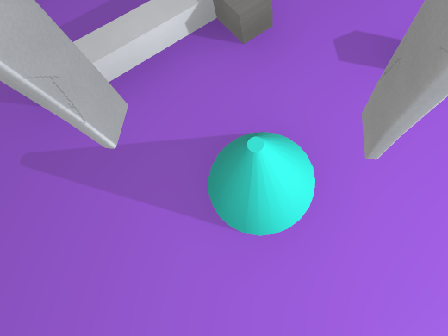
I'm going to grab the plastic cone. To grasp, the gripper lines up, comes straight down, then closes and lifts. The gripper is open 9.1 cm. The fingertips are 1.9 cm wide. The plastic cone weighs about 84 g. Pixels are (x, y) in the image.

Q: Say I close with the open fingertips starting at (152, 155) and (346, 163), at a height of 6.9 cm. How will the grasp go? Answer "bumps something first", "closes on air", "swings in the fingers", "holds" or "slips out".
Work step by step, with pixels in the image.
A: Way in: clear.
Between the pads: nothing. They close 0.8 cm short of it.
Answer: closes on air
